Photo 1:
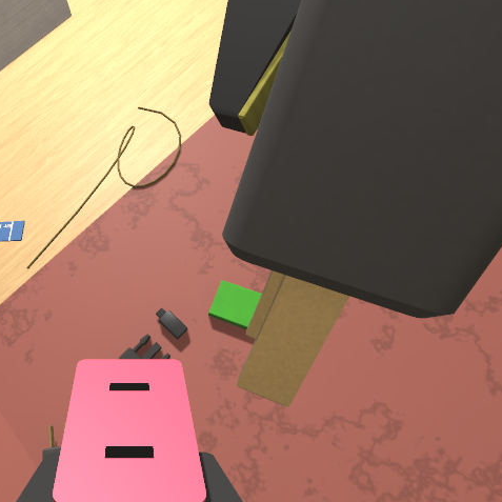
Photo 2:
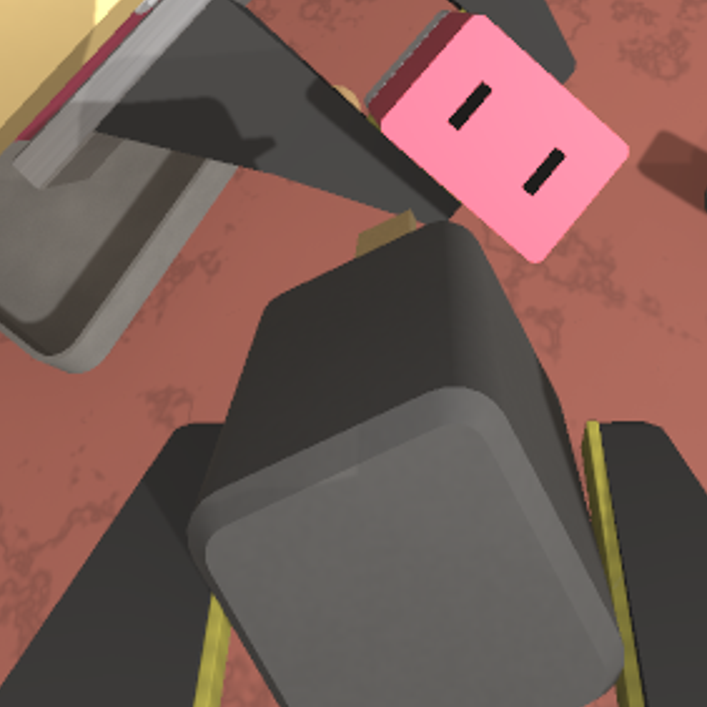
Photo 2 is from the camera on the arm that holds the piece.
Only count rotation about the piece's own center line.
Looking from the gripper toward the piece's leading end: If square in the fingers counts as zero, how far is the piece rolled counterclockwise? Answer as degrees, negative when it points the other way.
26.5
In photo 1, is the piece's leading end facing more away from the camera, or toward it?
away
